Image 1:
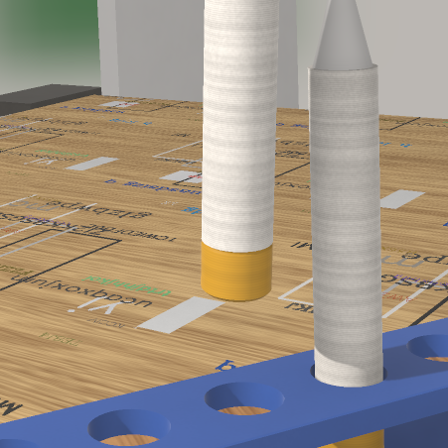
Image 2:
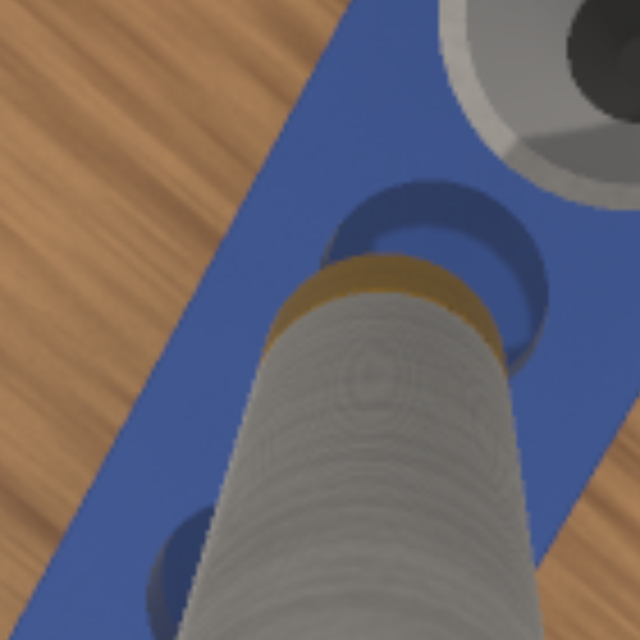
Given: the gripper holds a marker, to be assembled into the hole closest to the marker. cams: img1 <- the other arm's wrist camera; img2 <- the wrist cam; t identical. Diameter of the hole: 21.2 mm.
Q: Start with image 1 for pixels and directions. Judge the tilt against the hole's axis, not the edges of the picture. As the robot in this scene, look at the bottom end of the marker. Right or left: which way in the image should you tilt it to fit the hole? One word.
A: right
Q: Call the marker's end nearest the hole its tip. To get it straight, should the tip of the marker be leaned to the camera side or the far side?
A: Lean it 5° to the camera side.
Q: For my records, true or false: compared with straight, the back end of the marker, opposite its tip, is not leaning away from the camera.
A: True
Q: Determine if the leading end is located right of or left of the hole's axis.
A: Left
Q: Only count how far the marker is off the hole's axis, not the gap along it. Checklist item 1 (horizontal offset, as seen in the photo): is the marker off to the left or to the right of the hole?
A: Left
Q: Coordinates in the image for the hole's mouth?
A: x=244, y=398
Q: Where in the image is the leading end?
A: x=236, y=289
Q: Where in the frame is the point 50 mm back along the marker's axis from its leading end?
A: x=239, y=104
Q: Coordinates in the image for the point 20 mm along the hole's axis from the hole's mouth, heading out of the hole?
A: x=241, y=325
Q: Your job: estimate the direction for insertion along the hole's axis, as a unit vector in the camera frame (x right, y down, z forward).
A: [0.05, 0.99, 0.12]
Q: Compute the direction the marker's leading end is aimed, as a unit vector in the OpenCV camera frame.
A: [0.01, 0.98, 0.21]
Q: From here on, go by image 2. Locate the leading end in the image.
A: x=385, y=367
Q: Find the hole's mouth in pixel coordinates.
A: x=432, y=295
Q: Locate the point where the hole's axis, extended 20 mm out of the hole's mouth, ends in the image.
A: x=413, y=341
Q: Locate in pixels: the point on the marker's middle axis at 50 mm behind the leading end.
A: x=367, y=611
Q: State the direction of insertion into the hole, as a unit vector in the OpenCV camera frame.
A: [-0.02, -0.22, 0.98]
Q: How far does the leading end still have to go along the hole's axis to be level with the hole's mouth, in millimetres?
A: 29.7 mm
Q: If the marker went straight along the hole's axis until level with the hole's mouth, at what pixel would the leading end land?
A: x=418, y=296
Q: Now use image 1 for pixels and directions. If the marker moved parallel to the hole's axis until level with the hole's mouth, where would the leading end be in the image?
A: x=239, y=397
